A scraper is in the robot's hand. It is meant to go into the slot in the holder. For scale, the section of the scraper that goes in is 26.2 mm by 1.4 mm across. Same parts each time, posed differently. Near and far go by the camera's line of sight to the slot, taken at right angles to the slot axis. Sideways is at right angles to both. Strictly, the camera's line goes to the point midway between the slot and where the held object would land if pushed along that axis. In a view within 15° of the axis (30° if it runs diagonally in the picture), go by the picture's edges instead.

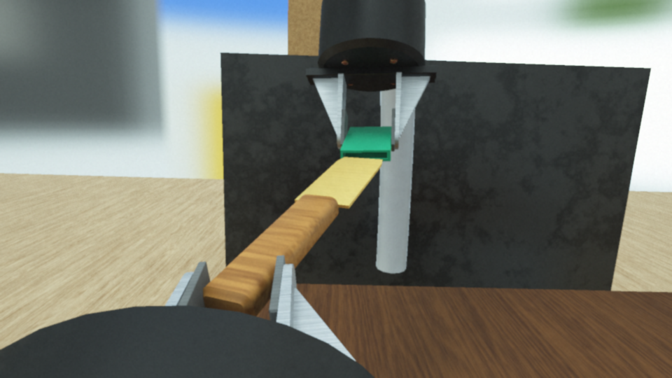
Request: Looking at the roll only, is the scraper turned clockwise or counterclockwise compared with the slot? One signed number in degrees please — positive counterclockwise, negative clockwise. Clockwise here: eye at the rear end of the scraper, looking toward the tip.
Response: 0
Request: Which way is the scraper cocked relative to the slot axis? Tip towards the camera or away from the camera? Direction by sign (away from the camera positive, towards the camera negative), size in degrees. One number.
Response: -4
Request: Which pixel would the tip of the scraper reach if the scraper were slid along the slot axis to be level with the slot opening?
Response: (366, 145)
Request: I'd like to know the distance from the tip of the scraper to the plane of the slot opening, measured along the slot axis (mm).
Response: 27.7 mm

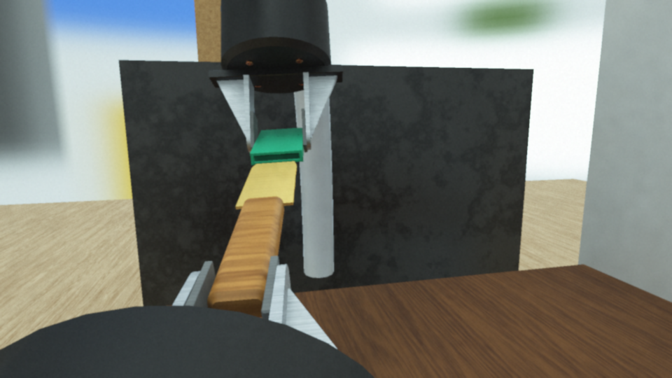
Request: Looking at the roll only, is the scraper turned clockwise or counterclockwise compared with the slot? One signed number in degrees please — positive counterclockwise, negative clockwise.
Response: 0
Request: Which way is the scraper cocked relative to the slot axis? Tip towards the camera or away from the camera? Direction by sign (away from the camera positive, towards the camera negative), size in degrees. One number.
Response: 0
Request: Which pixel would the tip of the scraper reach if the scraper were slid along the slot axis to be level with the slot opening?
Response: (276, 157)
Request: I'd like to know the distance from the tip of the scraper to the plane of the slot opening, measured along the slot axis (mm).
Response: 11.9 mm

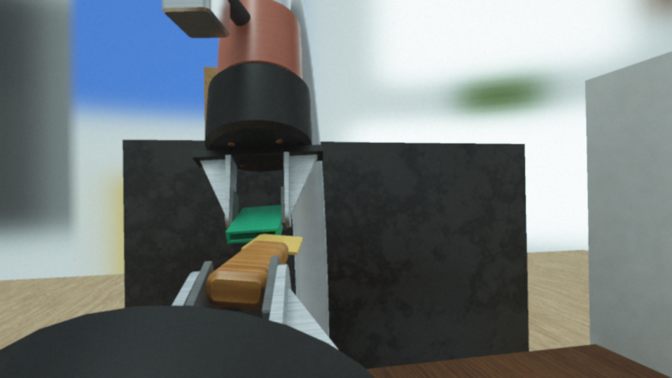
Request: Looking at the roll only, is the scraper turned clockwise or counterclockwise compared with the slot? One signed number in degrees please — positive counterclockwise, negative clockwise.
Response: -9
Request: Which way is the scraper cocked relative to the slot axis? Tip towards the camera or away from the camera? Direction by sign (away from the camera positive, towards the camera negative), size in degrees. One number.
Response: 10
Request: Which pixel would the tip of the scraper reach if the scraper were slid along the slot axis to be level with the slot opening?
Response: (282, 235)
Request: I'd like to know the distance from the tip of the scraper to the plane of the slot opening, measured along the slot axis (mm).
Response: 0.6 mm

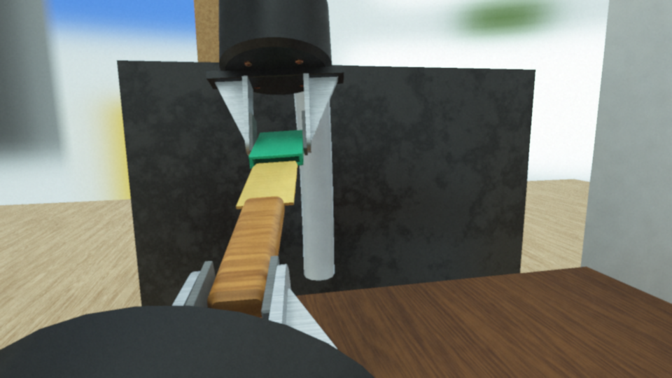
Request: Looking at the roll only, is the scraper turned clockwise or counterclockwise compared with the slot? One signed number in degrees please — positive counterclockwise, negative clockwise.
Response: 0
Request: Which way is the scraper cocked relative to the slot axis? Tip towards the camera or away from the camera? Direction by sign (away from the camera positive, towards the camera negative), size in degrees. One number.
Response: 0
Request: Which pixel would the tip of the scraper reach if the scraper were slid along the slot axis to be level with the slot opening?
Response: (276, 160)
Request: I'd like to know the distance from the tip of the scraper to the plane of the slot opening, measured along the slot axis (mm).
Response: 4.5 mm

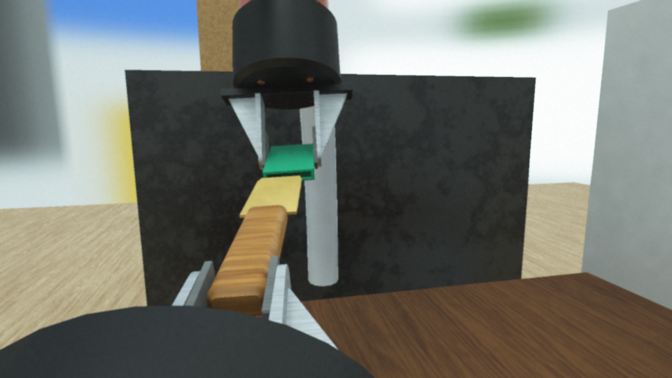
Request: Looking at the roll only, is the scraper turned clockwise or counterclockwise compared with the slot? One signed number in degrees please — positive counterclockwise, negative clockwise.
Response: 0
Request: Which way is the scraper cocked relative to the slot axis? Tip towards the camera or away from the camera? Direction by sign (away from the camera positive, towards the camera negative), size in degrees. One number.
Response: 4
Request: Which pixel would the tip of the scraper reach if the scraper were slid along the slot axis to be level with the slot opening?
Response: (282, 171)
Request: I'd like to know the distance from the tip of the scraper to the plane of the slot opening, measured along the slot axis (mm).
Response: 11.2 mm

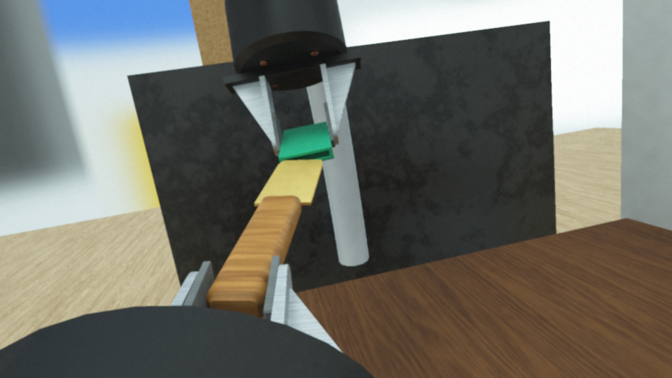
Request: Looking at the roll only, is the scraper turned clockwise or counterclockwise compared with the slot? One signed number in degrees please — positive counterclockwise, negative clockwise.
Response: -8
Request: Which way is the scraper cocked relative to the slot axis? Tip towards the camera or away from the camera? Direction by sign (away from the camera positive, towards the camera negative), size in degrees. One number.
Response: 1
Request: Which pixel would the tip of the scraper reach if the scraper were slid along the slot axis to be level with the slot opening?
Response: (302, 159)
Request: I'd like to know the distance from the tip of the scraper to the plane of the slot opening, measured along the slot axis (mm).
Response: 2.2 mm
